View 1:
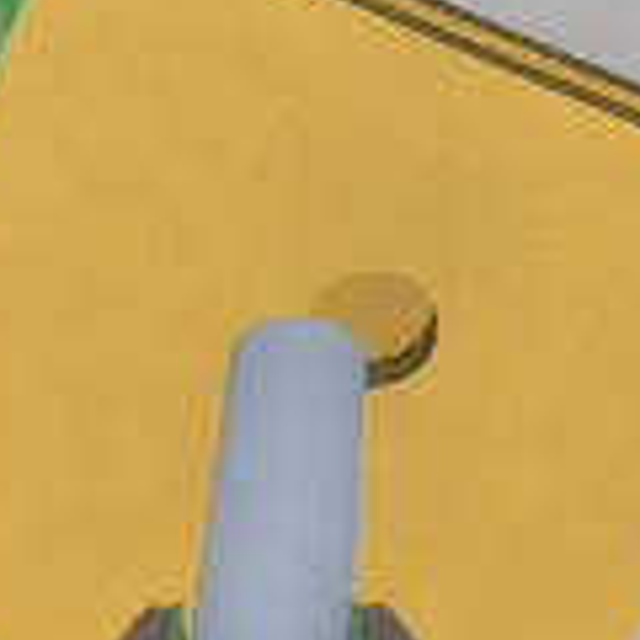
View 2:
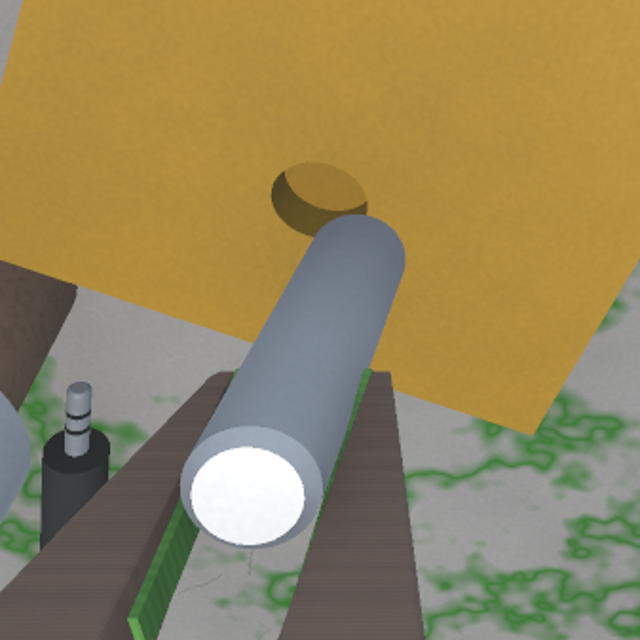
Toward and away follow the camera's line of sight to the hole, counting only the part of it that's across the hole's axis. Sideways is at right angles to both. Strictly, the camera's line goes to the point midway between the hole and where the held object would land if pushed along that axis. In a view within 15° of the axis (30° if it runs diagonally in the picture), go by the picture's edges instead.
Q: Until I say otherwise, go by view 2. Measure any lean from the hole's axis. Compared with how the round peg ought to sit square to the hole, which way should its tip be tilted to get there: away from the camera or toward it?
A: Toward it
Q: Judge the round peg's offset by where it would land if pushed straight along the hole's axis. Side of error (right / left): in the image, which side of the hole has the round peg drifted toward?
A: Right
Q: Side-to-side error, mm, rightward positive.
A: 7 mm
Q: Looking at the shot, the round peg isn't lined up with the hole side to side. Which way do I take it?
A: Left
